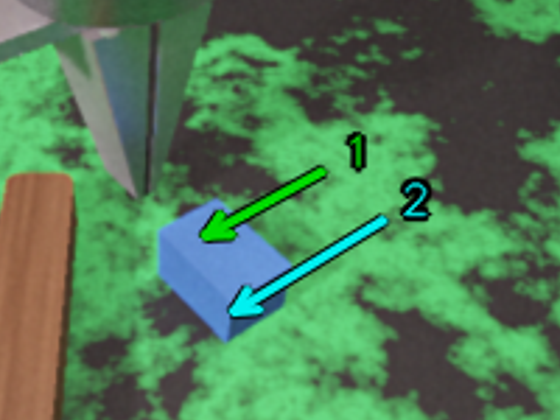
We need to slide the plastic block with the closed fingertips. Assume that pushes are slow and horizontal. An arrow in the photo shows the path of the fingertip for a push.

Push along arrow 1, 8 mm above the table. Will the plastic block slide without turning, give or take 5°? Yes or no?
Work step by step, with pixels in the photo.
The push goes from (321, 171) to (206, 235).
In the photo, it goes mostly left.
The center of mass is at (221, 269).
The push's line passes above the center of mass.
Pushing left, above the center of mass, turns it counterclockwise.
Answer: No
